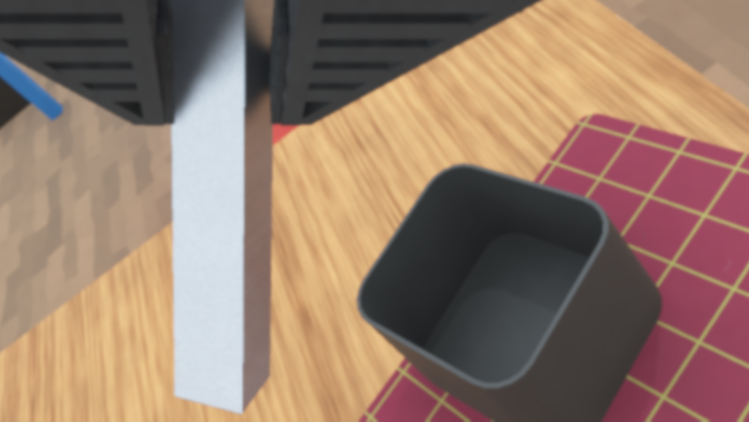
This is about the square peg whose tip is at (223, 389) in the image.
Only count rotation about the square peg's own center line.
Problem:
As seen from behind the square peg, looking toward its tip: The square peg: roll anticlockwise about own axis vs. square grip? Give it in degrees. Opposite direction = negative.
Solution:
-25

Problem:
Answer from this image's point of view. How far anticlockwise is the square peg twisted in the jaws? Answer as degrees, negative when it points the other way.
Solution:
-25

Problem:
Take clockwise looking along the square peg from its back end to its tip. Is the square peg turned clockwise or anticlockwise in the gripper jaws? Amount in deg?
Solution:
25° clockwise
